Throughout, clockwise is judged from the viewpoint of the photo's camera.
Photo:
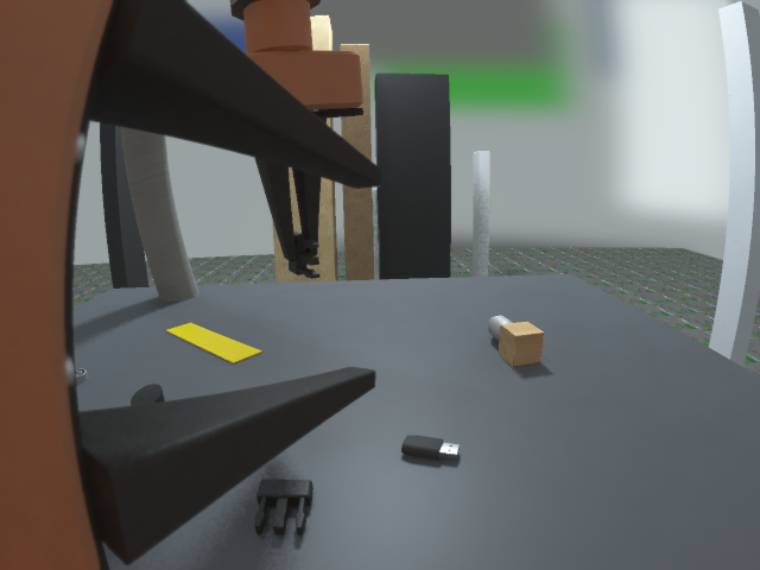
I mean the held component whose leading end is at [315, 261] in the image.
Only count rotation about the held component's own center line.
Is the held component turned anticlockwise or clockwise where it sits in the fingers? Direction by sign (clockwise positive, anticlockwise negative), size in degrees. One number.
6
